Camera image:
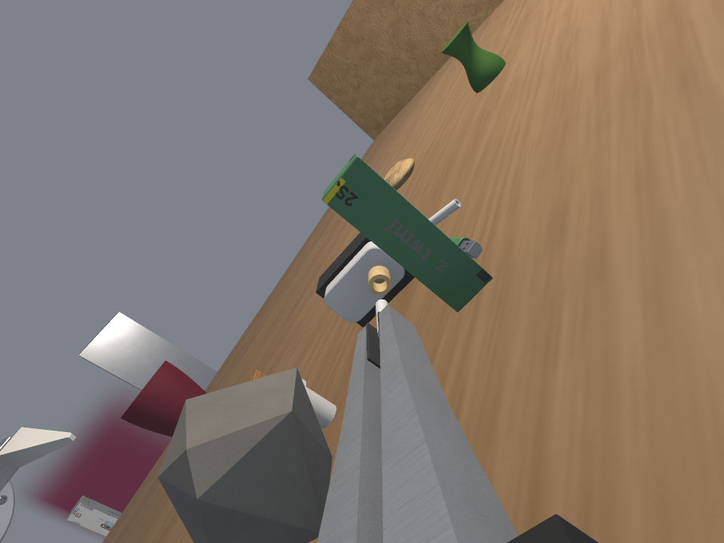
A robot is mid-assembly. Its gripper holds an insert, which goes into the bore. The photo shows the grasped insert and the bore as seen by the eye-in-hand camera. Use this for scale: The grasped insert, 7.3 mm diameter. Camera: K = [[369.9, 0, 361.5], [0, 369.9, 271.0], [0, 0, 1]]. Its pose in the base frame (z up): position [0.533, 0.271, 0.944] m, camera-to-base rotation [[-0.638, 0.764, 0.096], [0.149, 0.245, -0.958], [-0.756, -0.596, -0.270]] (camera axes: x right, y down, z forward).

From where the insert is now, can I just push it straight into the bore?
Yes. It's lined up and straight, so slide it straight in.
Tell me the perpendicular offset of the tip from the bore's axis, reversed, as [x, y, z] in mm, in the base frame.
[-0.1, 0.0, 0.0]
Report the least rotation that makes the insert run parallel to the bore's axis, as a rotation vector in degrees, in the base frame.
[0, 0, 0]
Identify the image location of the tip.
[381, 304]
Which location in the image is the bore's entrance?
[379, 285]
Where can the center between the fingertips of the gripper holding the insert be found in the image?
[385, 327]
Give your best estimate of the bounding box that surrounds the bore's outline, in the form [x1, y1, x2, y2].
[372, 278, 387, 291]
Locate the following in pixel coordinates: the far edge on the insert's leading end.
[382, 310]
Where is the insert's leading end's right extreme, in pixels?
[388, 304]
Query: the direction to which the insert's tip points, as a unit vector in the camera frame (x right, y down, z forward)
[0.00, -0.41, 0.91]
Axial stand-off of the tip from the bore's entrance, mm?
25.2 mm
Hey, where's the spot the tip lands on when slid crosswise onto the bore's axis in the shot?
[381, 304]
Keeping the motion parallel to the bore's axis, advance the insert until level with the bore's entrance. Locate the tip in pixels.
[379, 285]
